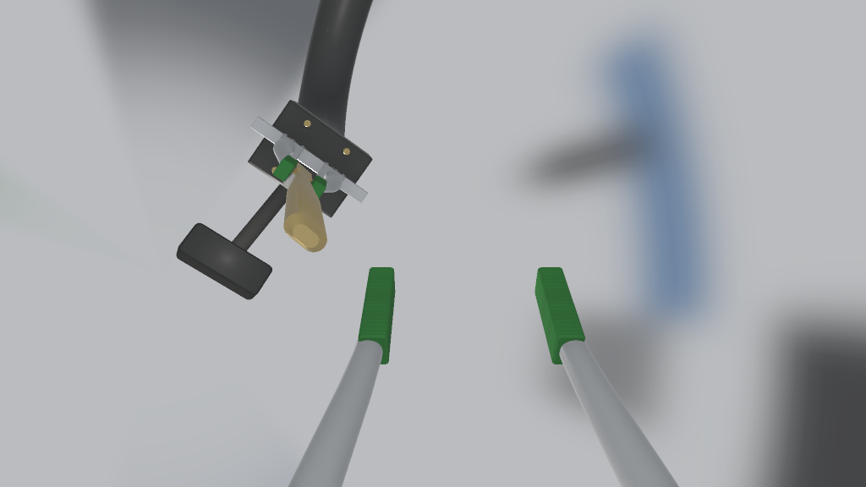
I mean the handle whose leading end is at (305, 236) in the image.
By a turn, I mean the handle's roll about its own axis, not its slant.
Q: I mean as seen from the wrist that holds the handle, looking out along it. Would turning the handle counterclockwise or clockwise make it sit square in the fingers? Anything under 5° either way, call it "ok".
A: Clockwise
